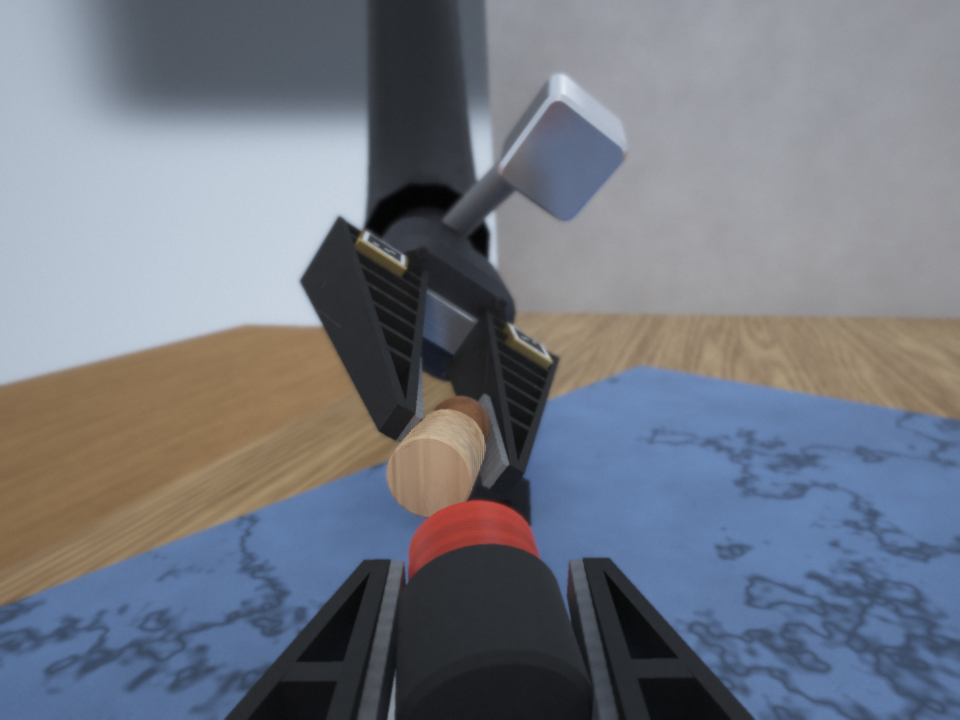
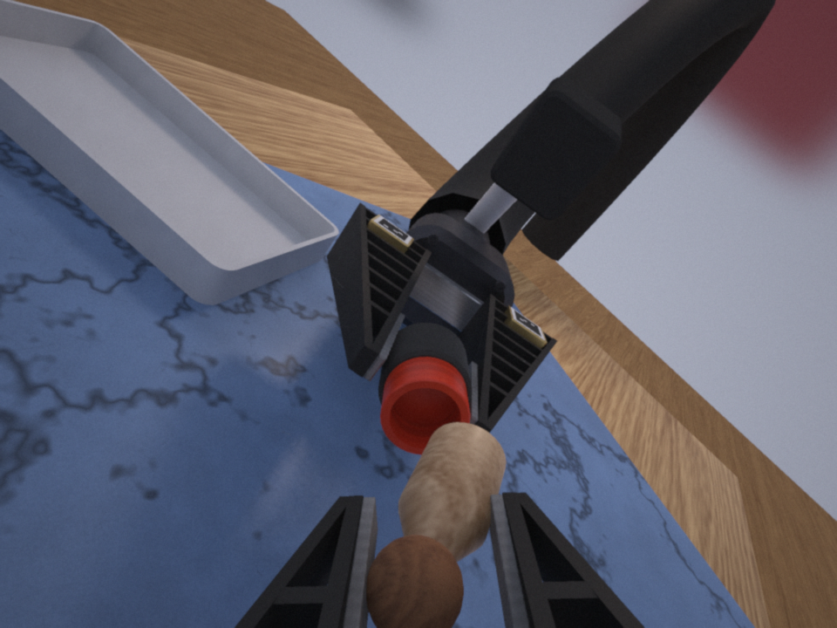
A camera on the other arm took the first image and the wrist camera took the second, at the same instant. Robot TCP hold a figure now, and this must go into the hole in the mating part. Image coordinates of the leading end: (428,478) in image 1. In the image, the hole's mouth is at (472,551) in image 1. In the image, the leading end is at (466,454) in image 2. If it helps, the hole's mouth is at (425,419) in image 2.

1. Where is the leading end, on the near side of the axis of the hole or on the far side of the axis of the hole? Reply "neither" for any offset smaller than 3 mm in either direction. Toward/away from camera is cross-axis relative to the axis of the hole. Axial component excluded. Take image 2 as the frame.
neither
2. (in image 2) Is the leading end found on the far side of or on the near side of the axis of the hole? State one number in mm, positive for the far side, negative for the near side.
0
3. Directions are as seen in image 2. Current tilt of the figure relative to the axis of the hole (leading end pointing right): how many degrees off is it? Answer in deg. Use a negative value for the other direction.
18.8
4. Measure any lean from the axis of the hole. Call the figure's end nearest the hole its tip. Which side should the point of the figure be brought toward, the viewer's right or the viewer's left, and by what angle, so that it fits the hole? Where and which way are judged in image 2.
The viewer's left, 18.8°
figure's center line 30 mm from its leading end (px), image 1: (458,429)
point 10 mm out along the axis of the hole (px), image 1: (466,513)
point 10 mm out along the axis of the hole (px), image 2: (425,445)
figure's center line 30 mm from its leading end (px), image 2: (418,577)
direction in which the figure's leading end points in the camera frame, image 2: [0.32, -0.39, 0.87]
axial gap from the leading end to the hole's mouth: 14 mm
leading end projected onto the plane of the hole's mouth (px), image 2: (462,415)
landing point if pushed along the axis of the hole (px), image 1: (431,528)
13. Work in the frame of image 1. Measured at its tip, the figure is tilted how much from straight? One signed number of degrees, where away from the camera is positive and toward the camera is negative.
-12.9°
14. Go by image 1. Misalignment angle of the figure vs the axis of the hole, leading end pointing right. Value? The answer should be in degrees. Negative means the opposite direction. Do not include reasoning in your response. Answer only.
-13.8
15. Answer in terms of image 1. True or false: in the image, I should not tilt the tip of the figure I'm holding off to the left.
True
